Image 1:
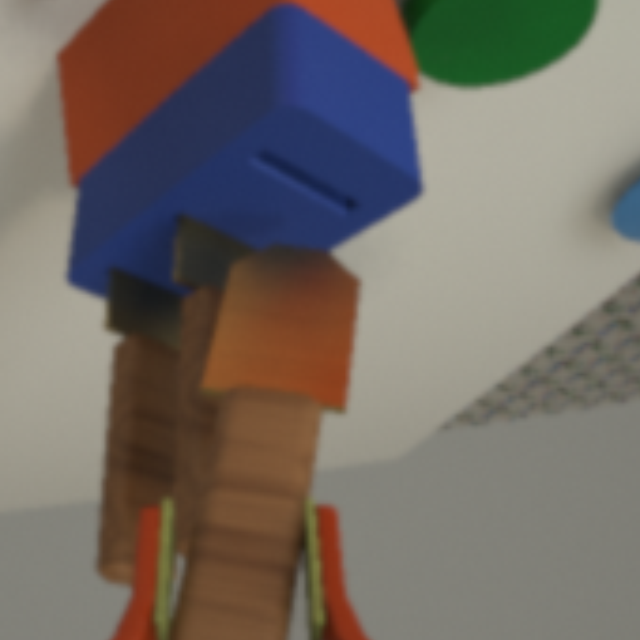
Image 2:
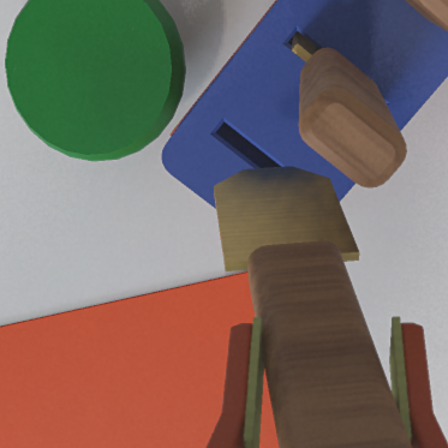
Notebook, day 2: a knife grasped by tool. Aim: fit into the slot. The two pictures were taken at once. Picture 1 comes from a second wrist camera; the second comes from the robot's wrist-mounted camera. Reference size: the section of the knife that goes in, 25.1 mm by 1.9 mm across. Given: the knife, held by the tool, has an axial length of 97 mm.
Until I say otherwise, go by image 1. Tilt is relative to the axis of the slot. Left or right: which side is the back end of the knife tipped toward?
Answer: Left

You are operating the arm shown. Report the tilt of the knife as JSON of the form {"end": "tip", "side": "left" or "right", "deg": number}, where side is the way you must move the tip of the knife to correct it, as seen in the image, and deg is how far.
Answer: {"end": "tip", "side": "left", "deg": 8}

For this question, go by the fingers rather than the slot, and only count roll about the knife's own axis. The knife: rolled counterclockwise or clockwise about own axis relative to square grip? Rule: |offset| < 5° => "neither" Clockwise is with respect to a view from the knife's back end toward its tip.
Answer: neither

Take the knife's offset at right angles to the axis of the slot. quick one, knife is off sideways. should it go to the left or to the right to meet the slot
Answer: to the right

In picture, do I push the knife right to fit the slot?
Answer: Yes

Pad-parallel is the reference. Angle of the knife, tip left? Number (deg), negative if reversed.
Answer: -10

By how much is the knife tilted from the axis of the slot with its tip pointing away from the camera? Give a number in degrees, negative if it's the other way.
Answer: 13

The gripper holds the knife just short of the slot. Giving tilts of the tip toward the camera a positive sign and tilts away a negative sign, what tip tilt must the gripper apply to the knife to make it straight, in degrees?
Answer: +13°

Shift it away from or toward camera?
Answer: Toward

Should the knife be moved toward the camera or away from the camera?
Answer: toward the camera

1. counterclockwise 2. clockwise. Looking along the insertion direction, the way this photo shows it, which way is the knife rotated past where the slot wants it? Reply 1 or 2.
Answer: 1

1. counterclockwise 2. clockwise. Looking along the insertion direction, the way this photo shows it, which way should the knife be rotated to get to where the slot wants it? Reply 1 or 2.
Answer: 2
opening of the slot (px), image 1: (307, 184)
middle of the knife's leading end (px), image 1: (301, 248)
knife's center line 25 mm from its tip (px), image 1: (284, 341)
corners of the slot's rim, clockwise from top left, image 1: (253, 161), (264, 152), (358, 206), (347, 213)
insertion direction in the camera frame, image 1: [0.02, -0.90, 0.44]
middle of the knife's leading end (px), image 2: (267, 169)
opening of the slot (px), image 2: (263, 162)
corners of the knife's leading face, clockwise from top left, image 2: (243, 169), (291, 166), (291, 169), (243, 173)
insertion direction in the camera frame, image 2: [-0.01, -0.28, 0.96]
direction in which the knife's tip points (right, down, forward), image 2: [-0.17, -0.47, 0.87]
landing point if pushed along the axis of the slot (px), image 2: (270, 154)
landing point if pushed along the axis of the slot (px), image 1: (299, 190)

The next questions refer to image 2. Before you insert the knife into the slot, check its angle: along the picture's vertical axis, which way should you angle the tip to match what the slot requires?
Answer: Down

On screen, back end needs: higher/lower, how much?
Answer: Higher, 12°
